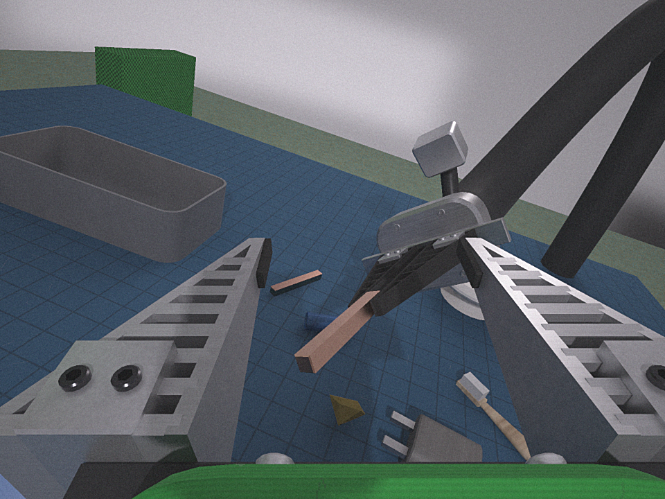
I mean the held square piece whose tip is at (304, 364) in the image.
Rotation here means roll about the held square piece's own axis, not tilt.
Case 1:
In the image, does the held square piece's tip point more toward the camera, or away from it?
Toward
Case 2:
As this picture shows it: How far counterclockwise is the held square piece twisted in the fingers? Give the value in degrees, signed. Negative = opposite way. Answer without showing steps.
-7
